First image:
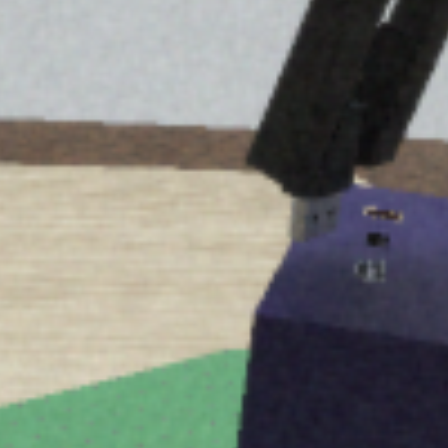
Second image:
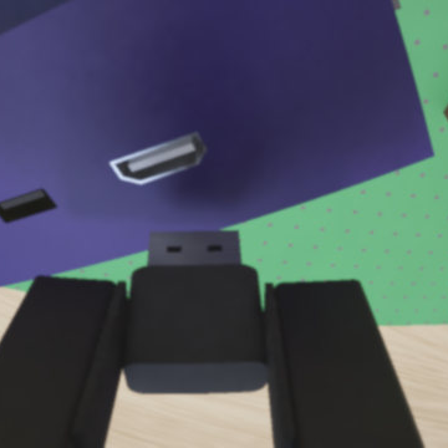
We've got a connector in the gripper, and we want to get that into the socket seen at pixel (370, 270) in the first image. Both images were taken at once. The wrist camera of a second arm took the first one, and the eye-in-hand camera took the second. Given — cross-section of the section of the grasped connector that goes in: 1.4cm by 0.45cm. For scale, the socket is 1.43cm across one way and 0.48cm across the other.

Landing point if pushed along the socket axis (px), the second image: (196, 216)
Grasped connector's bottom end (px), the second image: (194, 240)
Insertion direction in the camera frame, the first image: [-0.10, 0.95, 0.30]
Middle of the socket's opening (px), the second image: (160, 161)
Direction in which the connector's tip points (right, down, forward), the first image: [-0.11, 0.93, 0.36]
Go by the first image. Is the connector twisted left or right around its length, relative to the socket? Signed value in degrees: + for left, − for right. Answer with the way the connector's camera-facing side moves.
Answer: 24
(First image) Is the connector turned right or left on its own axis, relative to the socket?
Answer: Left
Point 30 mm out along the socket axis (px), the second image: (137, 321)
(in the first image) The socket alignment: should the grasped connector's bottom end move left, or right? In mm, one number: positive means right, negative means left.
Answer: 13
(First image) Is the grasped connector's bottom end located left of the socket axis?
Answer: Yes
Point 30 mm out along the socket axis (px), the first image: (391, 120)
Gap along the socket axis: 6 mm
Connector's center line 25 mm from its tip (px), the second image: (195, 372)
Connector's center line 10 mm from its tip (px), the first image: (317, 184)
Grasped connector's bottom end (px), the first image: (309, 233)
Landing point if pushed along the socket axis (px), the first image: (306, 260)
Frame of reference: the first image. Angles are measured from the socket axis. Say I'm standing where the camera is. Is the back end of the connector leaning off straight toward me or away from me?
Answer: Toward
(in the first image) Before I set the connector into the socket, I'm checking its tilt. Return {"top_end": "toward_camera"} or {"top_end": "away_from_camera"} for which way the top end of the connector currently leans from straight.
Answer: {"top_end": "toward_camera"}
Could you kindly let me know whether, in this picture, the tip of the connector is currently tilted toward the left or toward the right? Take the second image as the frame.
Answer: The tip is tilted toward the left.
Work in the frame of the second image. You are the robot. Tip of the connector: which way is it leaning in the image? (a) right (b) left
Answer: b
